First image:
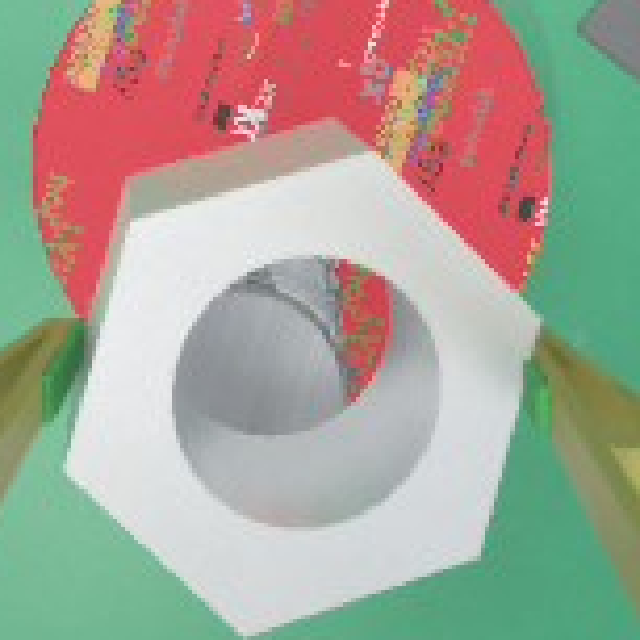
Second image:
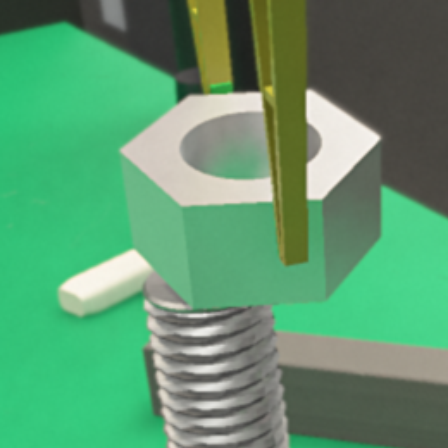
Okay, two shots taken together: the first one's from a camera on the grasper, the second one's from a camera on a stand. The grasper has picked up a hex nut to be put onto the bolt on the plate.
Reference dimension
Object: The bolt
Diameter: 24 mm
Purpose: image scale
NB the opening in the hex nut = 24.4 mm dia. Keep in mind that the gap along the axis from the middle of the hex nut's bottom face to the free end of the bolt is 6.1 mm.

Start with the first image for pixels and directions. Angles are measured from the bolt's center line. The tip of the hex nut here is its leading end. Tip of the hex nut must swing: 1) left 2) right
2
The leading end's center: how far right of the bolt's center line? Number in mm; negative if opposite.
3
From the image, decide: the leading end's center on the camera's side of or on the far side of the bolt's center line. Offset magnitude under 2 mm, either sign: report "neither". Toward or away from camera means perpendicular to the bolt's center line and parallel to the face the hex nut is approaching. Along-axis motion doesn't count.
Camera's side
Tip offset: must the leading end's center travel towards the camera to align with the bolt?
No
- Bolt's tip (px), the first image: [242, 391]
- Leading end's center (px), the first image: [277, 321]
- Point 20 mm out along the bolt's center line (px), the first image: [232, 470]
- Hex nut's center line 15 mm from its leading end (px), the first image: [299, 371]
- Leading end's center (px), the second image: [258, 244]
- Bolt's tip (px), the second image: [205, 277]
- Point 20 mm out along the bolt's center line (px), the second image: [190, 174]
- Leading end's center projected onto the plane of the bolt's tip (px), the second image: [262, 275]
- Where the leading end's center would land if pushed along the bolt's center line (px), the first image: [278, 303]
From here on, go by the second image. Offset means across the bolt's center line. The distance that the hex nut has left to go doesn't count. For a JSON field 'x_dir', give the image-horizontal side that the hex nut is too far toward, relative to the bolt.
right
